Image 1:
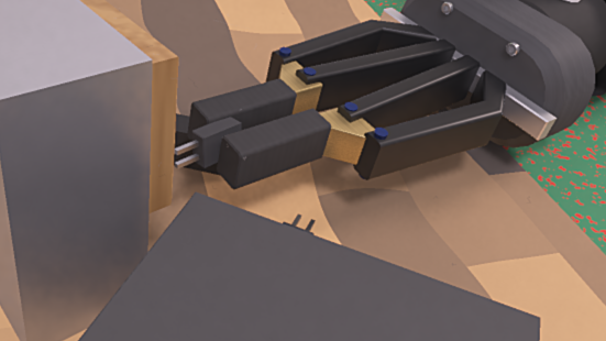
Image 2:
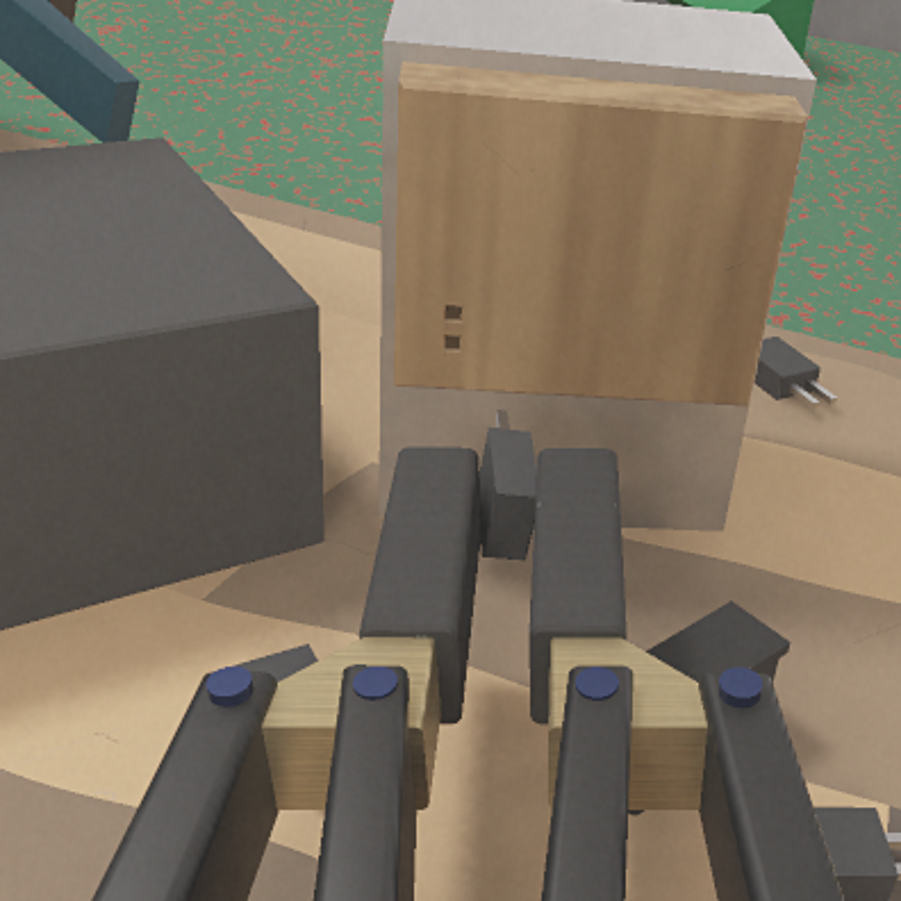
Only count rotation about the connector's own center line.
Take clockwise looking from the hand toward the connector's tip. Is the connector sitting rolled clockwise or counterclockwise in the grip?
Clockwise
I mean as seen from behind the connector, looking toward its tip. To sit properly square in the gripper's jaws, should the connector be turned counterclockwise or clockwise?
Counterclockwise
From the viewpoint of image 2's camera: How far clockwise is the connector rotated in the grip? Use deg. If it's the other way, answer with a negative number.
12
